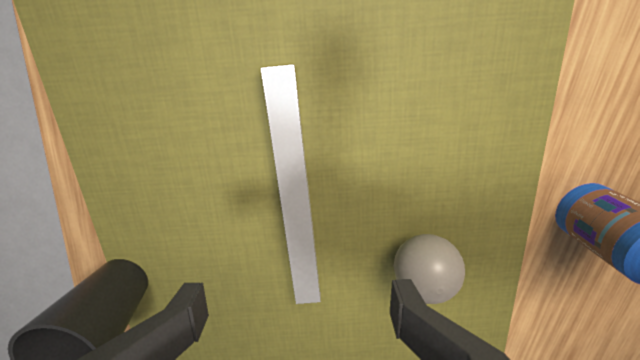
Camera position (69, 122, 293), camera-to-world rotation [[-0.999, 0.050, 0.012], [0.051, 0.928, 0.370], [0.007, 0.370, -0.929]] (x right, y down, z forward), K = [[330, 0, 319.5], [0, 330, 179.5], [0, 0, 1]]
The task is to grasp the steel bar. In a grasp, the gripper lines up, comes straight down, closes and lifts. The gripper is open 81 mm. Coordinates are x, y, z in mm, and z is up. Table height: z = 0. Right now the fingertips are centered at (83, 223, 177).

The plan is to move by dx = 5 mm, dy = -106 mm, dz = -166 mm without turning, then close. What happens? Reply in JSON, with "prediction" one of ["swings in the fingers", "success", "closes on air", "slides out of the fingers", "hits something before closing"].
{"prediction": "closes on air"}
